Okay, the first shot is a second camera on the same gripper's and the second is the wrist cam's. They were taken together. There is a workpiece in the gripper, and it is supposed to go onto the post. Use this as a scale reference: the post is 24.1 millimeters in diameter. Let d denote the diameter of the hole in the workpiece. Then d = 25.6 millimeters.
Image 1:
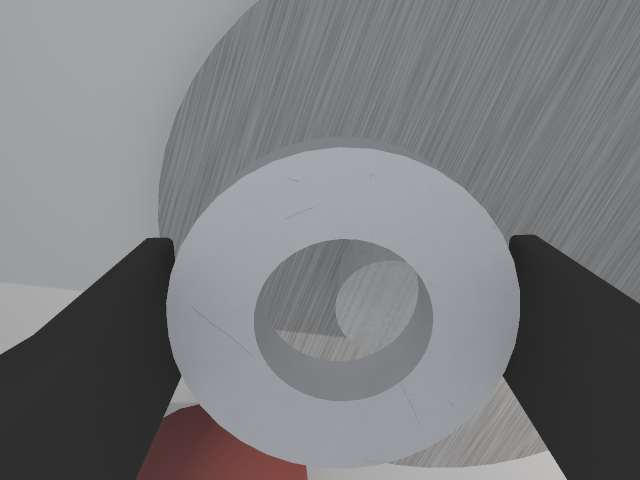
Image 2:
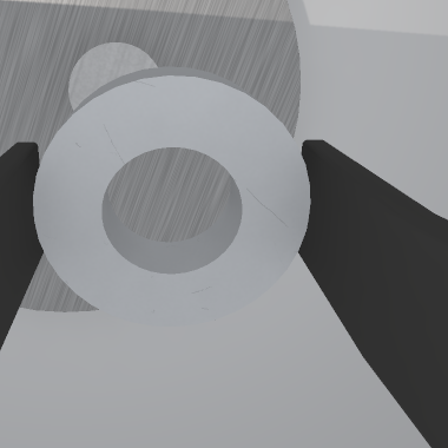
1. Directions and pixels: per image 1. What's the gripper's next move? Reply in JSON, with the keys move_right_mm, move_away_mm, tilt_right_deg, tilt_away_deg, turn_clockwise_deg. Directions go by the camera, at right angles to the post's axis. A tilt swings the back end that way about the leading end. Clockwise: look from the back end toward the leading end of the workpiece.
{"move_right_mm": 9.4, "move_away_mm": 18.2, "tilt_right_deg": -6, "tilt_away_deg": 5, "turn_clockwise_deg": 0}
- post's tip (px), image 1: (390, 310)
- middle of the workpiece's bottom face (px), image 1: (339, 292)
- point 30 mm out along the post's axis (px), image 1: (395, 404)
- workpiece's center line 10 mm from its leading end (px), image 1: (343, 319)
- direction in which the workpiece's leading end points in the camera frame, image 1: [-0.01, -0.30, 0.95]
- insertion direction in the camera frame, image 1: [0.09, -0.39, 0.91]
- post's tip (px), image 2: (116, 90)
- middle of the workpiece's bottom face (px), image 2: (169, 188)
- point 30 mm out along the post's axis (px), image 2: (120, 105)
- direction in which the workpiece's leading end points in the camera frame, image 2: [-0.01, -0.30, 0.95]
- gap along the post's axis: 25.0 mm
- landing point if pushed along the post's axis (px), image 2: (155, 158)
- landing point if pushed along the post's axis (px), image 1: (346, 232)
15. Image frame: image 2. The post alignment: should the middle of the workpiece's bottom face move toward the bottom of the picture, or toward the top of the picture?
up
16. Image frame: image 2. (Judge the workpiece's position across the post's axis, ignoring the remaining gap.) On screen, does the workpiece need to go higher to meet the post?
Yes
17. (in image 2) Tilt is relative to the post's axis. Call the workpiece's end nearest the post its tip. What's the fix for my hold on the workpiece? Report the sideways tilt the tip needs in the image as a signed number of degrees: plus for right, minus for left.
-6°
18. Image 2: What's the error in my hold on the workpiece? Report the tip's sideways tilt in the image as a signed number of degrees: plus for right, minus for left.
6°
